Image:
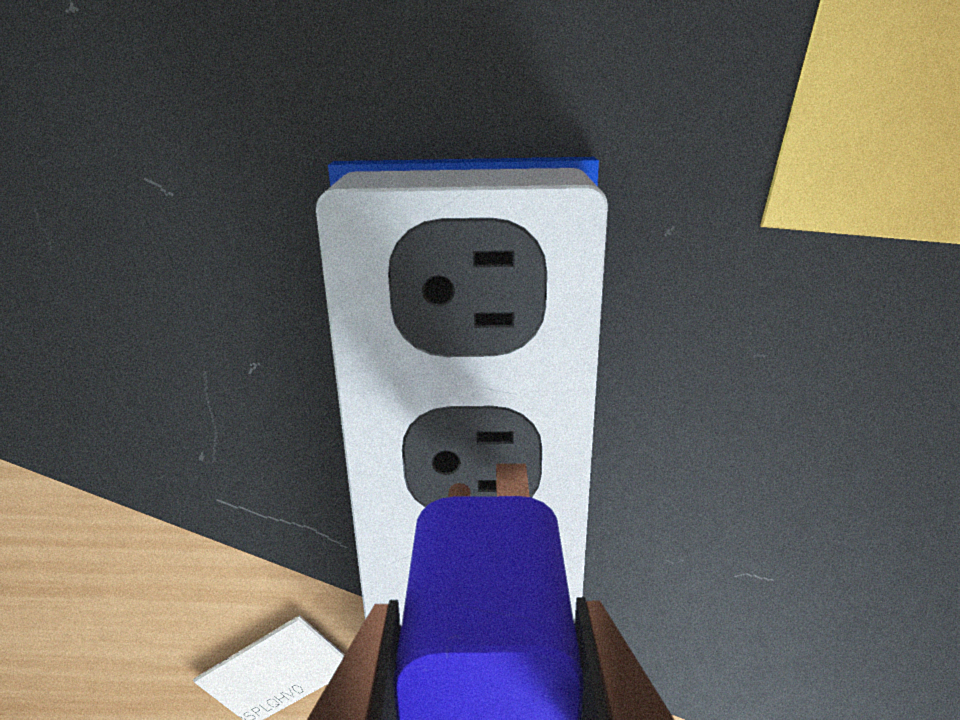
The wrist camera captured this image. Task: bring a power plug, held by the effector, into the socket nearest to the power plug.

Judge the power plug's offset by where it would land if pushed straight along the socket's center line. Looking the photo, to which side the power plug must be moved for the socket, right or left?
Left
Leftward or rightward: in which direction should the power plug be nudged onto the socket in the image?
Leftward
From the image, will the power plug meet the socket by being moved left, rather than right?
Yes
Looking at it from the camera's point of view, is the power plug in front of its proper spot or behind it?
behind
